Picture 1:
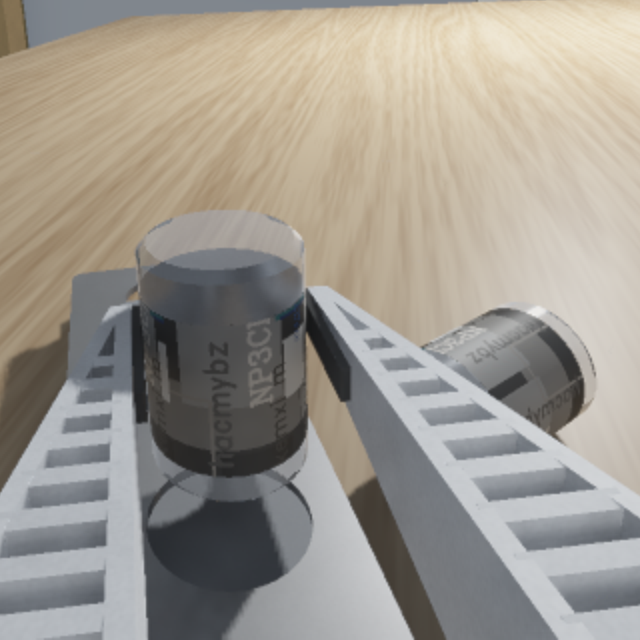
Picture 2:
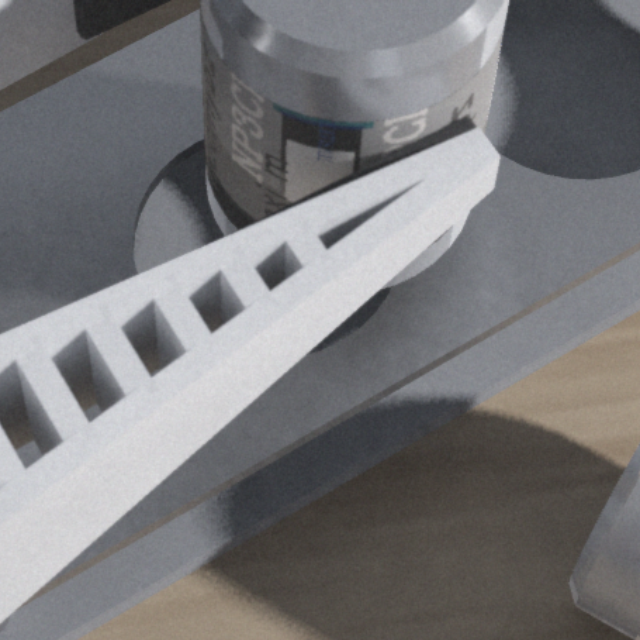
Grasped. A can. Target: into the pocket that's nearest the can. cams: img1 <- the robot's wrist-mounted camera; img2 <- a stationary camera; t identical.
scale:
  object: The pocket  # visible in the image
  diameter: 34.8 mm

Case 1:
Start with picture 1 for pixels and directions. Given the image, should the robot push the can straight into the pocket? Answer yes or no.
No. Shift the can 1.2 mm left and 9.3 mm towards the camera. Then push it straight in.
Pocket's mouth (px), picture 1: (228, 518)
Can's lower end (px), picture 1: (230, 450)
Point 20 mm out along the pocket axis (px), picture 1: (223, 438)
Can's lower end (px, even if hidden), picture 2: (339, 184)
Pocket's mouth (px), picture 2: (267, 239)
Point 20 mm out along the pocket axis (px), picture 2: (268, 157)
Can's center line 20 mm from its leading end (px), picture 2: (345, 95)
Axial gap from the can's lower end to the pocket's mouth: 9.4 mm
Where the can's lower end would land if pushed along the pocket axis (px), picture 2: (336, 221)
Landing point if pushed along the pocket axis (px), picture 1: (232, 485)

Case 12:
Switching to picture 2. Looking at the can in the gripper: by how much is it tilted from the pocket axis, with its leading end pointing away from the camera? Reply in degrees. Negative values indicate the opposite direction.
0
